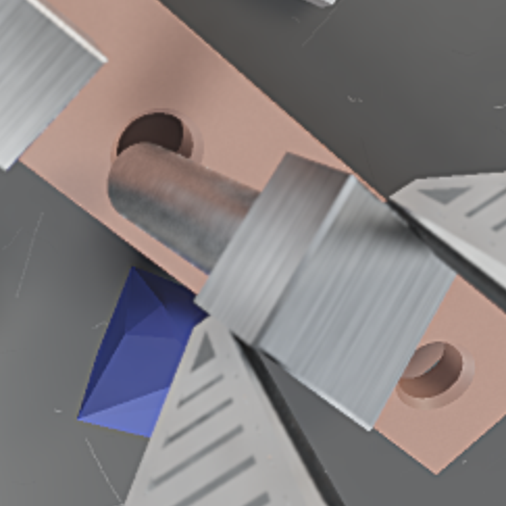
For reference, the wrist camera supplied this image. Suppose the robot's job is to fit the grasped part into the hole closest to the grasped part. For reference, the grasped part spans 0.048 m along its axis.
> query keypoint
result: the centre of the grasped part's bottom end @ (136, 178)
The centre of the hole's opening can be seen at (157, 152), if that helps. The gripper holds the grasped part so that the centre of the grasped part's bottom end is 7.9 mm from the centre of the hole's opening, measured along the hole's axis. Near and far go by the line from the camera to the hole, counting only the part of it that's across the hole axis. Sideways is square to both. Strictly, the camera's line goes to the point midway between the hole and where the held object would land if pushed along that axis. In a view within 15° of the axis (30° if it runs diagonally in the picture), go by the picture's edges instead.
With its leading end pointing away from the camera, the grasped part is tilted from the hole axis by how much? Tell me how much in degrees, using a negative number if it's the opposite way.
2
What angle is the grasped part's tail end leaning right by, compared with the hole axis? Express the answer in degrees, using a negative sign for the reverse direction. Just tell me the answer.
19
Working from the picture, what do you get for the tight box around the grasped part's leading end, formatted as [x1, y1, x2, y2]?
[111, 151, 160, 205]
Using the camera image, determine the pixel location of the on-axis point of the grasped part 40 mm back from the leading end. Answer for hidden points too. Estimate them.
(306, 274)
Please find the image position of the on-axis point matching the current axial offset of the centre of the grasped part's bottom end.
(170, 172)
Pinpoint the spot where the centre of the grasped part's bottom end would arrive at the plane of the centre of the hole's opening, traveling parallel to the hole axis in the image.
(125, 157)
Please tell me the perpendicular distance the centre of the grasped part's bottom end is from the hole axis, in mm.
6.3 mm
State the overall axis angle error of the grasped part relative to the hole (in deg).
19°
